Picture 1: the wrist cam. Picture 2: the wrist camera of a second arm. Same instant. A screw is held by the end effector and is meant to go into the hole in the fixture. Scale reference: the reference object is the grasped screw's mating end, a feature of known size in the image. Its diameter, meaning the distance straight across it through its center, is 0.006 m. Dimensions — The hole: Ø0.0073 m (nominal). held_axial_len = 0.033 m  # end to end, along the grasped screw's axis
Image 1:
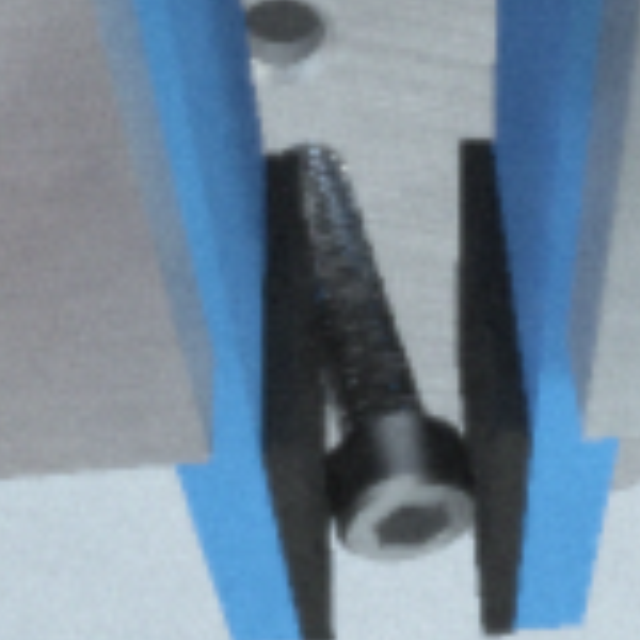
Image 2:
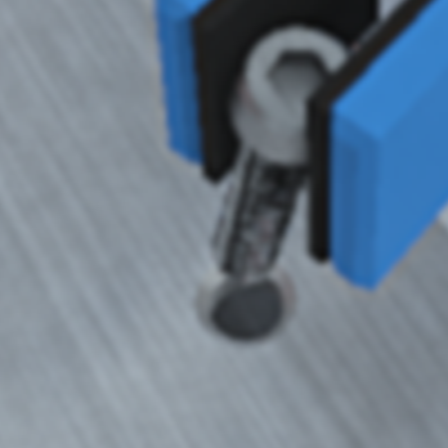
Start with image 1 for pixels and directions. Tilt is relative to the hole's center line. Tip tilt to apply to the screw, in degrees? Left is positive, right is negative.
-11°
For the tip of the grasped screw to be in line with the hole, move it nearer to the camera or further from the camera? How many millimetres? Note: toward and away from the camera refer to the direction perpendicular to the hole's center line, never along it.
1.7 mm nearer
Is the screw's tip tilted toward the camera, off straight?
No.
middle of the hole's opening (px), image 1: [280, 41]
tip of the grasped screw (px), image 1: [306, 169]
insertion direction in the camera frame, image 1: [-0.06, -0.90, 0.44]
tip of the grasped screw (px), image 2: [244, 252]
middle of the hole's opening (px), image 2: [246, 299]
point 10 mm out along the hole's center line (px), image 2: [243, 247]
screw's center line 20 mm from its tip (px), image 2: [276, 154]
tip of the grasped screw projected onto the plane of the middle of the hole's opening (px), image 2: [248, 326]
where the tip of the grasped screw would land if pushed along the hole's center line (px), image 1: [306, 56]
